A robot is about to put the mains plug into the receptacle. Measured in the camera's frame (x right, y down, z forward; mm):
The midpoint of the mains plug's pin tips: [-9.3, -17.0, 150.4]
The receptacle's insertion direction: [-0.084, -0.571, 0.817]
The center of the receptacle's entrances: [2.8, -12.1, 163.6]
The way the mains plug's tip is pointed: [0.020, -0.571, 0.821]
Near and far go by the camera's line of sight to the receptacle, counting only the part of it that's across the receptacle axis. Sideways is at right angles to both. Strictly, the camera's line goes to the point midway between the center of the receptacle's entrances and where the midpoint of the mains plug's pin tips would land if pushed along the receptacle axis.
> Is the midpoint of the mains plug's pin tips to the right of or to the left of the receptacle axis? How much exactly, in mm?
left, 11.4 mm
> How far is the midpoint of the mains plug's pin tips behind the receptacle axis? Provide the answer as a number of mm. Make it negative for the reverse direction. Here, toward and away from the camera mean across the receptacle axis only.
-12.8
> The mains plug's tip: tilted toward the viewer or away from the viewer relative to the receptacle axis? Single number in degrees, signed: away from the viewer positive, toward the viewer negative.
1
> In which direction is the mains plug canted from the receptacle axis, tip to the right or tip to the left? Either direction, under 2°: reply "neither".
right
